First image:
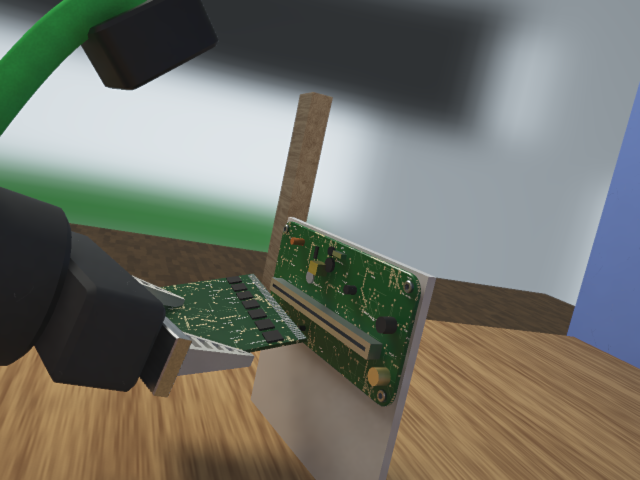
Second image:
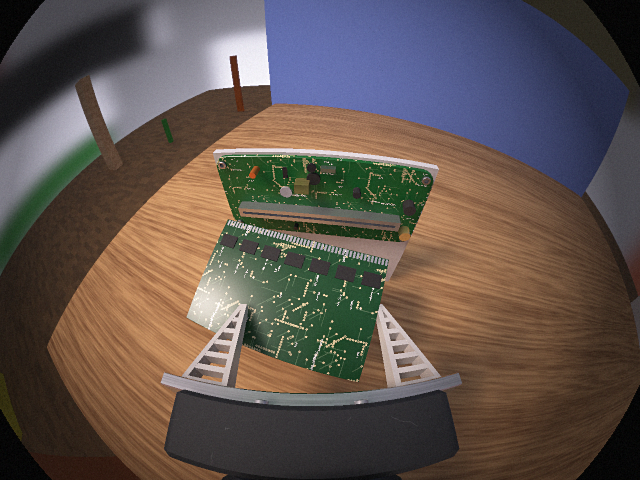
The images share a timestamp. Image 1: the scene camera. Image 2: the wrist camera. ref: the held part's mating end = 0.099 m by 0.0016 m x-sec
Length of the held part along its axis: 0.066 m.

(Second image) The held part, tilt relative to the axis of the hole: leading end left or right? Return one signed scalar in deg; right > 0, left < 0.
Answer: 7
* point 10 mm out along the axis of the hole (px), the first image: (295, 311)
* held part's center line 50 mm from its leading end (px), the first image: (177, 318)
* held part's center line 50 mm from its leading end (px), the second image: (271, 324)
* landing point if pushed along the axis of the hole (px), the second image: (307, 214)
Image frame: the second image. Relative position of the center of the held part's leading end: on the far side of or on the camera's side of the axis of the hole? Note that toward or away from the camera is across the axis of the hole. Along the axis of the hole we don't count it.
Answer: camera's side
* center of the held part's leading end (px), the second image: (301, 238)
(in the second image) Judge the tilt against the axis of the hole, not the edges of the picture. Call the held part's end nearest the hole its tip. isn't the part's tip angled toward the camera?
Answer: yes
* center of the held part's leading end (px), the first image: (276, 302)
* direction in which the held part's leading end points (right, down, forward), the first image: [0.94, -0.12, 0.33]
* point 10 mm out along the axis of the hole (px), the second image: (314, 230)
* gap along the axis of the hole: 19.0 mm
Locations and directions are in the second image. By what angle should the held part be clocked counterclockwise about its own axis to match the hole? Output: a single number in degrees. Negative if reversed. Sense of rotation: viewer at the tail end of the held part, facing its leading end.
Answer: 0
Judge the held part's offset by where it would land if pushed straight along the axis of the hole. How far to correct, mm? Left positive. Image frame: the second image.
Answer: -6.4 mm
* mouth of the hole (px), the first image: (312, 312)
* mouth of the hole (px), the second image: (316, 218)
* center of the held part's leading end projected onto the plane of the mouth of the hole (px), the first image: (307, 303)
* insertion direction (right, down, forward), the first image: [0.84, 0.11, 0.52]
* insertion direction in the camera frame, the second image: [0.14, -0.75, 0.64]
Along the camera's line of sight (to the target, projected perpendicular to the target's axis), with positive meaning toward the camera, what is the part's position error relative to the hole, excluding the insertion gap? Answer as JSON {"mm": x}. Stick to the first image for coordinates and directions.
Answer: {"mm": -4.9}
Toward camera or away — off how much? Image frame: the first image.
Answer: 4.9 mm away from the camera.
